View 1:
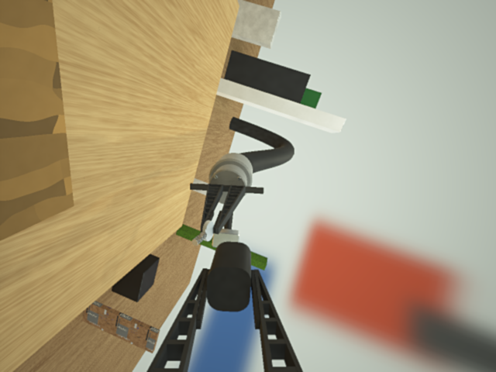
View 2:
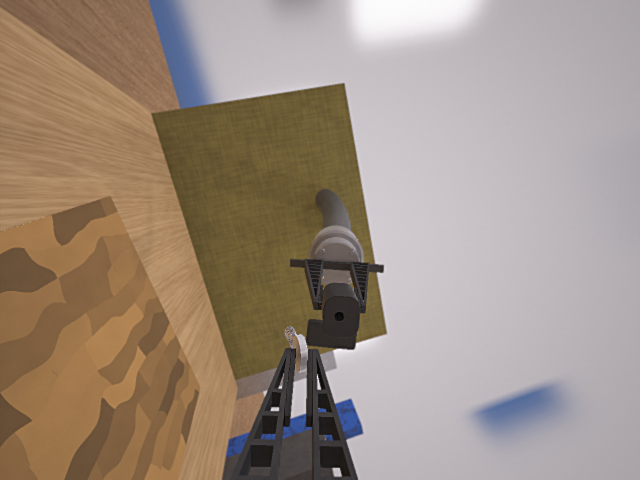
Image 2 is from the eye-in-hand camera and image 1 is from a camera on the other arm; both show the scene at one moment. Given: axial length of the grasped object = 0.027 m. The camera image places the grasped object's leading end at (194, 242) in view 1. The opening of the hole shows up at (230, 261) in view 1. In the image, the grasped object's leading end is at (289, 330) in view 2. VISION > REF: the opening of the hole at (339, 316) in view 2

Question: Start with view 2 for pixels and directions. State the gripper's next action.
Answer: Swing the grasped object's rear end 21° left and 7° closer to the camera, pivoting on its leading end. Shift the grasped object 31 mm right and 2 mm farther from the camera. Then slide it straight in.

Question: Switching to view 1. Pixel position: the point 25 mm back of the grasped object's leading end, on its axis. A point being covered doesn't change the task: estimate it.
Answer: (211, 228)

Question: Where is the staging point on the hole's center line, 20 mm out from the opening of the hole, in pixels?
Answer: (232, 246)

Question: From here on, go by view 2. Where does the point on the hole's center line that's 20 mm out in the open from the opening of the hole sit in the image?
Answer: (342, 331)

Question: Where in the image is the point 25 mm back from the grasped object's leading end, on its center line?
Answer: (302, 359)

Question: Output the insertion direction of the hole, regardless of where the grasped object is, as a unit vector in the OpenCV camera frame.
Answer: [-0.02, -0.15, 0.99]

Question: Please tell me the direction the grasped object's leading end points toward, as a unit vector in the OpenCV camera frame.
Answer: [-0.37, -0.25, 0.89]

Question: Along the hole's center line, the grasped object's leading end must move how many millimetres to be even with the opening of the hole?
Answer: 23 mm

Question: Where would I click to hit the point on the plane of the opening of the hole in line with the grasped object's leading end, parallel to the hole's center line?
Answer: (292, 313)

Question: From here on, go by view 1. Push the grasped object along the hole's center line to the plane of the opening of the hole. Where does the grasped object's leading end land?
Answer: (186, 259)

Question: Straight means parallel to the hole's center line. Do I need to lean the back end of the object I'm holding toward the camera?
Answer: No.
